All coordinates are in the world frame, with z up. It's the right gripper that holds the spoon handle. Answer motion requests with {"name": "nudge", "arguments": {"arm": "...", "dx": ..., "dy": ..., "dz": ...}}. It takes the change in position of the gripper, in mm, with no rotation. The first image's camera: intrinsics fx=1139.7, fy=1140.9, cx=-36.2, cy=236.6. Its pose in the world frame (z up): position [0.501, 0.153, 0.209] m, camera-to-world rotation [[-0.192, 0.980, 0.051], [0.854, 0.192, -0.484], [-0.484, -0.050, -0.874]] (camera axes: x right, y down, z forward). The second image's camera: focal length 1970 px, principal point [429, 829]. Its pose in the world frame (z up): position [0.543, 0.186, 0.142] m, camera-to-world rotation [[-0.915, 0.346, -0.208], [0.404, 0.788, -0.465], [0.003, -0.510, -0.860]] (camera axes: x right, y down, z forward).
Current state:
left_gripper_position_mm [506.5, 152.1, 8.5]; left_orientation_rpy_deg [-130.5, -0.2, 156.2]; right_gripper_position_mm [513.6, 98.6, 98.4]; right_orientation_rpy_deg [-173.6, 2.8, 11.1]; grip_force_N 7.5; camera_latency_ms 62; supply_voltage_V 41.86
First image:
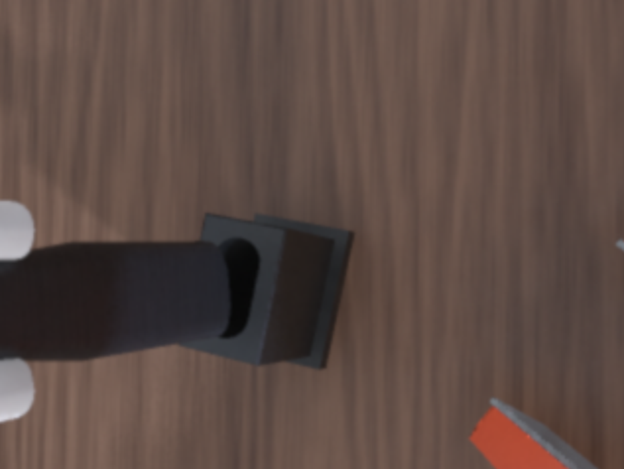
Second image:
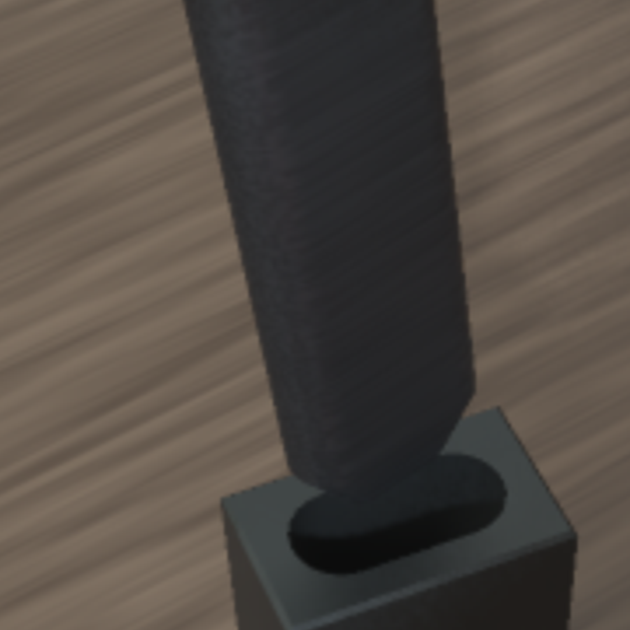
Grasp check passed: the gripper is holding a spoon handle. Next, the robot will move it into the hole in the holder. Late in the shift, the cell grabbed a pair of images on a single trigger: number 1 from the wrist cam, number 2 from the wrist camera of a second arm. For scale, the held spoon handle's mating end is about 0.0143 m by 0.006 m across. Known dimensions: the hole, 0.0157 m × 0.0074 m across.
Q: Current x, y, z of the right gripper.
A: [513.6, 98.6, 98.4]

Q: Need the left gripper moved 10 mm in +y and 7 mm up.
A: {"name": "nudge", "arguments": {"arm": "left", "dx": 0.0, "dy": 10.0, "dz": 7.0}}

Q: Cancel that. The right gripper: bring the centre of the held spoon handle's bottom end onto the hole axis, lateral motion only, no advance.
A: {"name": "nudge", "arguments": {"arm": "right", "dx": -0.3, "dy": 0.8, "dz": 0.0}}
